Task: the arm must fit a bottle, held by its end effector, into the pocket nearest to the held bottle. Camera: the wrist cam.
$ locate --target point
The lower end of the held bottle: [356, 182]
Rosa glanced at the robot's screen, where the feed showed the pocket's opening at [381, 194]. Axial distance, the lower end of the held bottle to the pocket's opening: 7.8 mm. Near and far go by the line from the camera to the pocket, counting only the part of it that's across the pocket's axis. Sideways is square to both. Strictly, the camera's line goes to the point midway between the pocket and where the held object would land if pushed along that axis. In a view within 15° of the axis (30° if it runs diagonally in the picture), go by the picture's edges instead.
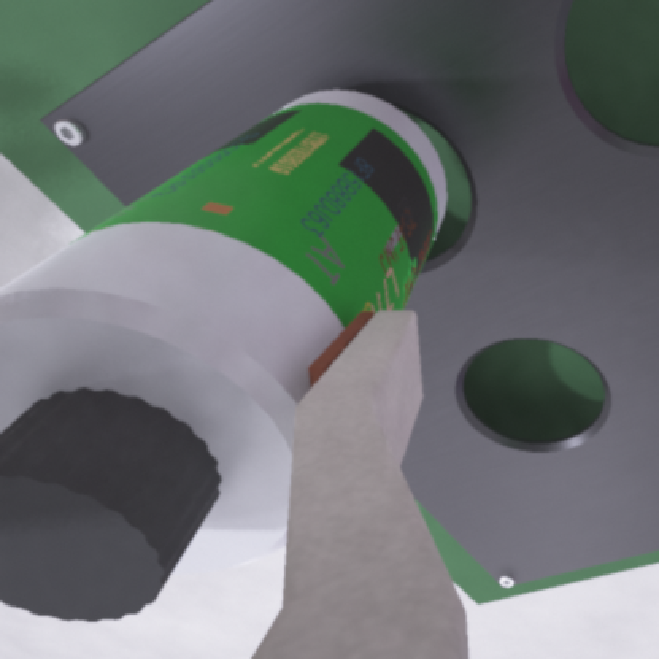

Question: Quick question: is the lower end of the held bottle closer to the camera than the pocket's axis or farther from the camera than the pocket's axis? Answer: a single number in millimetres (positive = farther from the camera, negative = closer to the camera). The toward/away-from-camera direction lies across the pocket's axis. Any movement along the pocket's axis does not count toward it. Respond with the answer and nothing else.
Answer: -4
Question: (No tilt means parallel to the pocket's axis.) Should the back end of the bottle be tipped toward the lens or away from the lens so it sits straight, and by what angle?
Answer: Away from the lens, 6°
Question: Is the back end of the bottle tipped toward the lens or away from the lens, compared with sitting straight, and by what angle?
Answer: Toward the lens, 6°
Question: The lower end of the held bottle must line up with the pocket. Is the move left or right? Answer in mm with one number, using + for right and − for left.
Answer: 6
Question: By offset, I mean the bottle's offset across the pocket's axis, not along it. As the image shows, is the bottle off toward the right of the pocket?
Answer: No
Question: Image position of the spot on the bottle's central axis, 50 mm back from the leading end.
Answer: [268, 288]
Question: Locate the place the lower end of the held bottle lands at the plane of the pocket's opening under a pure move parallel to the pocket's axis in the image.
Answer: [367, 168]
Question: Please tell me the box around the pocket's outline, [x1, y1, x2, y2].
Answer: [292, 106, 469, 269]
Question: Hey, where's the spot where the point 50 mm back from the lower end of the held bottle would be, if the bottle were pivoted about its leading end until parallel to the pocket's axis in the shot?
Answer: [256, 309]
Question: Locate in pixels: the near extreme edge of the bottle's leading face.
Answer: [402, 119]
